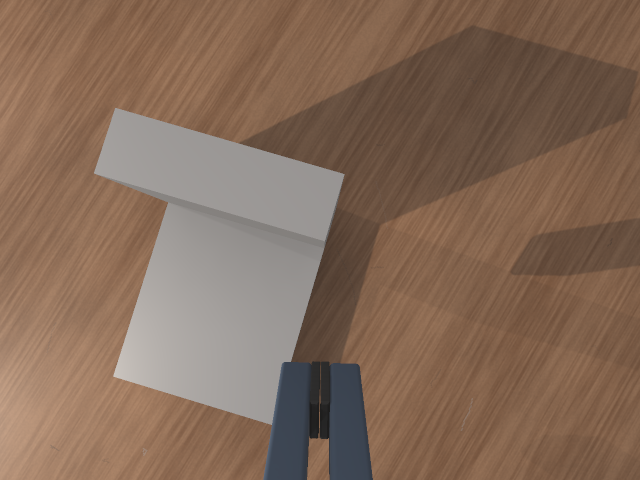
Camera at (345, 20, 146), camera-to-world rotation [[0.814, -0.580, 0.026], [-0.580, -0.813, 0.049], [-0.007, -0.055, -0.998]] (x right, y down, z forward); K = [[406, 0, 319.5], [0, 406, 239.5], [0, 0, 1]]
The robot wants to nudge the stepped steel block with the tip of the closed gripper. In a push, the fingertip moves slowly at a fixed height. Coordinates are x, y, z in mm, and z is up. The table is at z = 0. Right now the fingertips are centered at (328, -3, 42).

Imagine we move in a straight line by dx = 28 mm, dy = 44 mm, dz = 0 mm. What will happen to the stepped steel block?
It slides, and turns counterclockwise by about 30° (seen from above).

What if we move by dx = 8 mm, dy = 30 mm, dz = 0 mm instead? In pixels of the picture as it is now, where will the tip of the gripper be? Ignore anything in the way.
(278, 262)

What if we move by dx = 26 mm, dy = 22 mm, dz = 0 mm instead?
(351, 246)

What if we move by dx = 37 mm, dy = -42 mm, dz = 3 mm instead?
(546, 435)

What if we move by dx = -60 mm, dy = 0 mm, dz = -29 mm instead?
(168, 461)

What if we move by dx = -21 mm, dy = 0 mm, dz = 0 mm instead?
(251, 428)

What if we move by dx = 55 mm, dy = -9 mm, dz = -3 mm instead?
(511, 279)
